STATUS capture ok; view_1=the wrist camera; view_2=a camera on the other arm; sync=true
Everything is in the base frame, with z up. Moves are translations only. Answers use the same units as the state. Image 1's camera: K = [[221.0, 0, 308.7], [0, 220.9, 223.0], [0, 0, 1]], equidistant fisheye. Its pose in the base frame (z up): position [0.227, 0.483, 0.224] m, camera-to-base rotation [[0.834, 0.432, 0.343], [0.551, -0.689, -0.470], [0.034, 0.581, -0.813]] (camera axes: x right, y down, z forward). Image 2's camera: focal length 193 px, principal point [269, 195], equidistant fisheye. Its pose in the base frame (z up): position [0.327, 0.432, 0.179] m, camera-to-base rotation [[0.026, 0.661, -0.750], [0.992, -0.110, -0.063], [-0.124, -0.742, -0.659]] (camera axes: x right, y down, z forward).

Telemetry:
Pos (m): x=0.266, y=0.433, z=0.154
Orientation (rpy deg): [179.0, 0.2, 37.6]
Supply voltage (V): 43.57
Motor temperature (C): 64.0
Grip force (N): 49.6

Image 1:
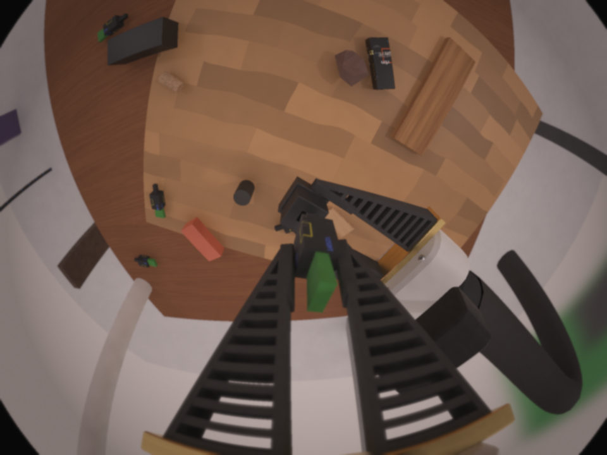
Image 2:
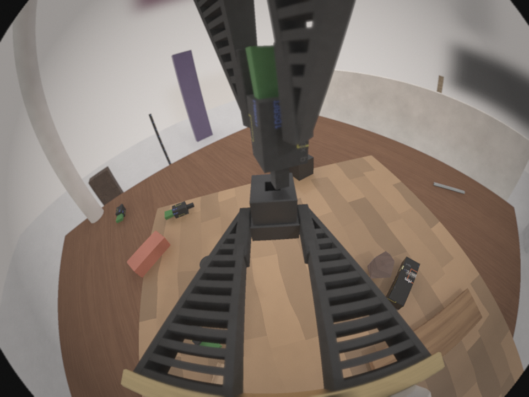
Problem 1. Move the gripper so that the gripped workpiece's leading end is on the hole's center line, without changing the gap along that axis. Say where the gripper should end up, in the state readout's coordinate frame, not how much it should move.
x=0.264, y=0.430, z=0.154

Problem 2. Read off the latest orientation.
[179.0, 0.2, 37.6]
